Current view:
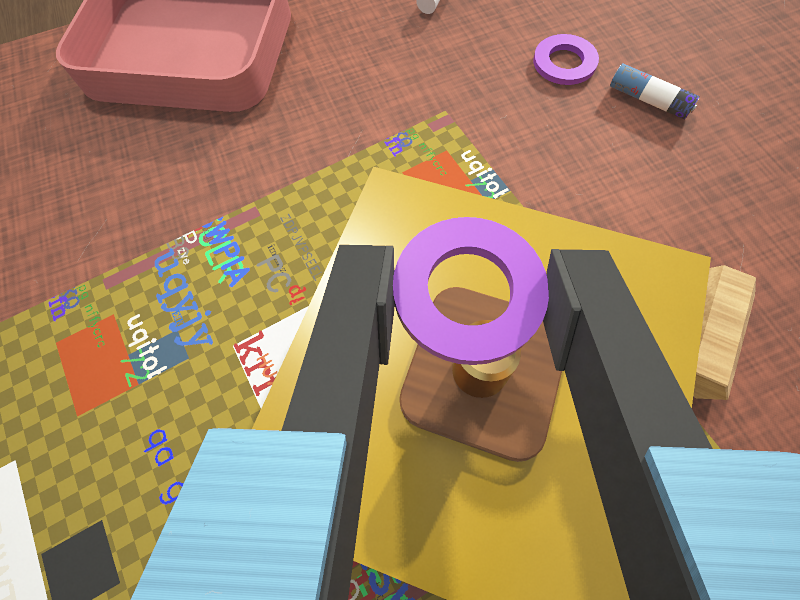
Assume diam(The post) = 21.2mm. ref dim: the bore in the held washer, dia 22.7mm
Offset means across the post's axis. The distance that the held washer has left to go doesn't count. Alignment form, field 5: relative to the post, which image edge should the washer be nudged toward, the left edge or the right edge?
Right edge
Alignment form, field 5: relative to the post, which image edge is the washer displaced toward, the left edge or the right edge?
Left edge
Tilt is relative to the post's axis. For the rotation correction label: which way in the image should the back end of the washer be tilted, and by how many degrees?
Left, 3°
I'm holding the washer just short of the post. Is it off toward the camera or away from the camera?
It's off away from the camera.
